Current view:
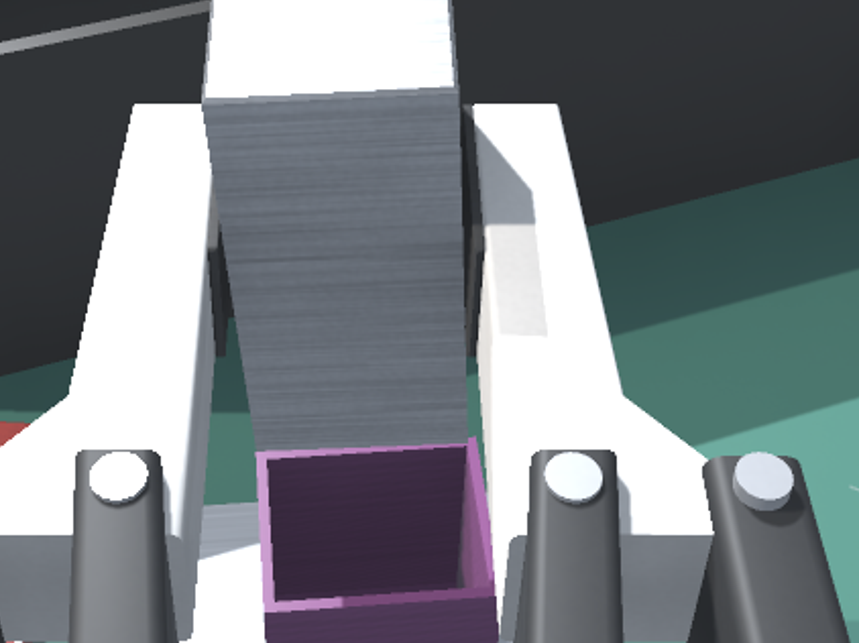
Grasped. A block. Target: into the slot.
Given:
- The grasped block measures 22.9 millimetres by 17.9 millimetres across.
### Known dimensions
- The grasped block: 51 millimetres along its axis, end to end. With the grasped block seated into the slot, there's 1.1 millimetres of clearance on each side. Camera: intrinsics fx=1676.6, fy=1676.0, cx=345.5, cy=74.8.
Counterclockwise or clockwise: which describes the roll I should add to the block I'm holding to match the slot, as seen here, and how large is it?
Counterclockwise, 5°.

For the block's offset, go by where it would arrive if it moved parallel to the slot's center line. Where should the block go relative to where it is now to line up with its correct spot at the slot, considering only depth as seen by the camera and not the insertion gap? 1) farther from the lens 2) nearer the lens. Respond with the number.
2

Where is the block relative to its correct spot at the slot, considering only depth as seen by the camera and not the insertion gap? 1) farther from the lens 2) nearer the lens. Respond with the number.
1

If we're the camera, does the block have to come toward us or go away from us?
toward us

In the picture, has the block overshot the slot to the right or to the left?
It has overshot to the left.

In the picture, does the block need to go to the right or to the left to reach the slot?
It needs to go to the right.

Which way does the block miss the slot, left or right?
left

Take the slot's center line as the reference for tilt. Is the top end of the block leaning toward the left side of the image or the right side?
Left side

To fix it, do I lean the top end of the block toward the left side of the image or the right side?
Right side
